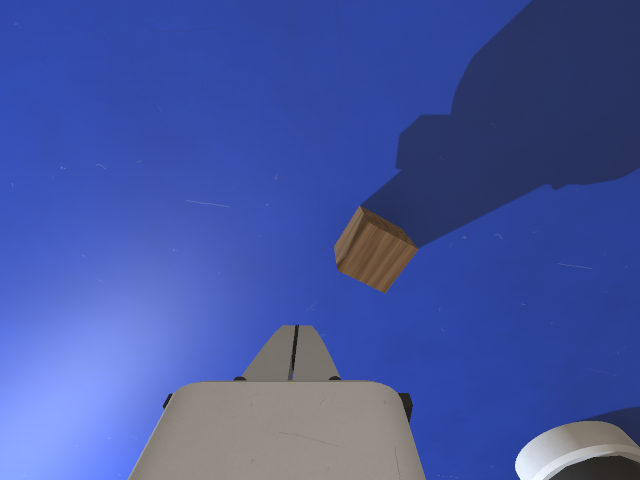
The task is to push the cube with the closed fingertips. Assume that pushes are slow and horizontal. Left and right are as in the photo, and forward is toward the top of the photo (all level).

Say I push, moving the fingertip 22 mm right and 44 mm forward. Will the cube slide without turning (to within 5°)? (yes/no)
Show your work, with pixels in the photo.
The push goes from (297, 330) to (341, 257).
In the photo, it goes mostly up.
The center of mass is at (371, 247). Projected to the push's height, it's at (375, 254).
The push's line passes left of the center of mass.
Pushing up, left of the center of mass, turns it clockwise.
Answer: no
